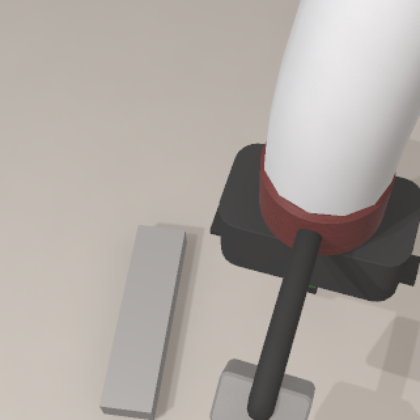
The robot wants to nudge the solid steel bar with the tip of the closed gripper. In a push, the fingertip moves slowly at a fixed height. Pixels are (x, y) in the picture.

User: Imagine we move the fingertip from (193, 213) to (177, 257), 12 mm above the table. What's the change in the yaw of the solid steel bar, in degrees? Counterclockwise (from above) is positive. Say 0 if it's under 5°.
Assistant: 0
